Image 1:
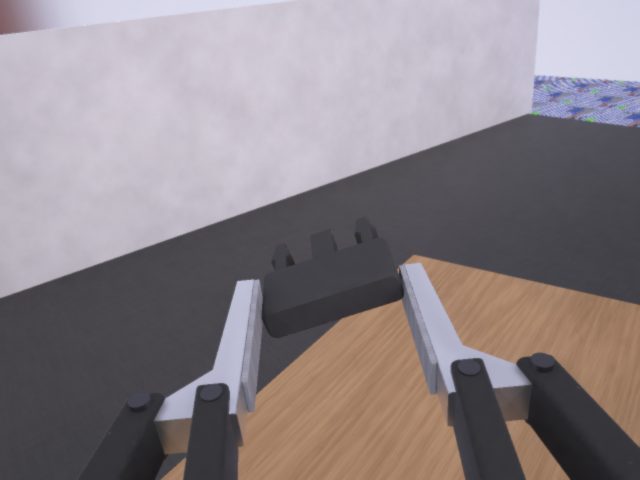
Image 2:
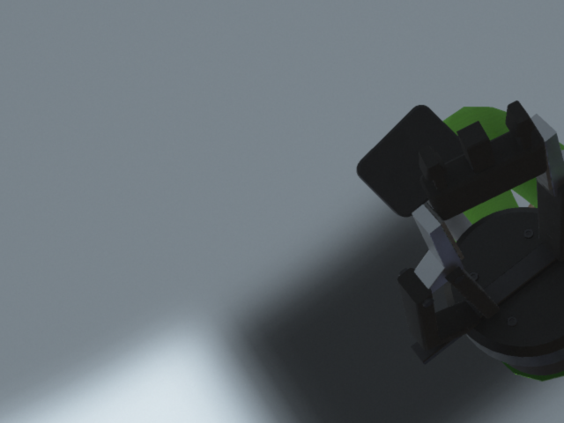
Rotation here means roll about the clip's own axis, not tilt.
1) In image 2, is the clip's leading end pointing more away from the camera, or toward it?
toward

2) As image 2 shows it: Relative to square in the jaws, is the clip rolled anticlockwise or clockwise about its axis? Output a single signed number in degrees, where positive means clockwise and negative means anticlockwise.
+13

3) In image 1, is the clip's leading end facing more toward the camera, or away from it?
away

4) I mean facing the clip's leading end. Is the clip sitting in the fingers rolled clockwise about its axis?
yes
